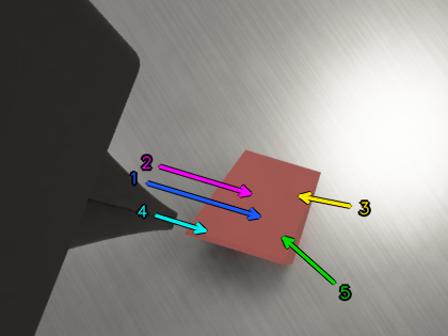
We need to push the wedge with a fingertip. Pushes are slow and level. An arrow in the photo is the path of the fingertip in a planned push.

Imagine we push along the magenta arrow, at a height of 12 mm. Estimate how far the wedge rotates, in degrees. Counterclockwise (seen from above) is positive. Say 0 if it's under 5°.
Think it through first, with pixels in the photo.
The push goes from (160, 166) to (249, 193).
In the photo, it goes mostly right.
The center of mass is at (259, 216).
The push's line passes above the center of mass.
Pushing right, above the center of mass, turns it clockwise.
Answer: -19
